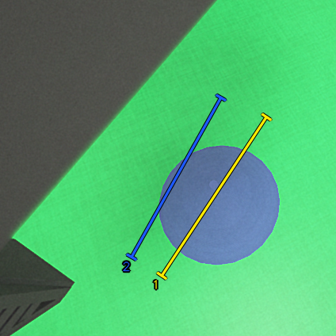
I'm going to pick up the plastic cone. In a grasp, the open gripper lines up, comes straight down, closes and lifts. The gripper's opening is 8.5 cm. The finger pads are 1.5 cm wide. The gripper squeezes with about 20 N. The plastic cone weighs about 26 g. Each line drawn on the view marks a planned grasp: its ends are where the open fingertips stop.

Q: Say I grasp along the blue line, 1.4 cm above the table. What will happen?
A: It slips out as the fingers close.
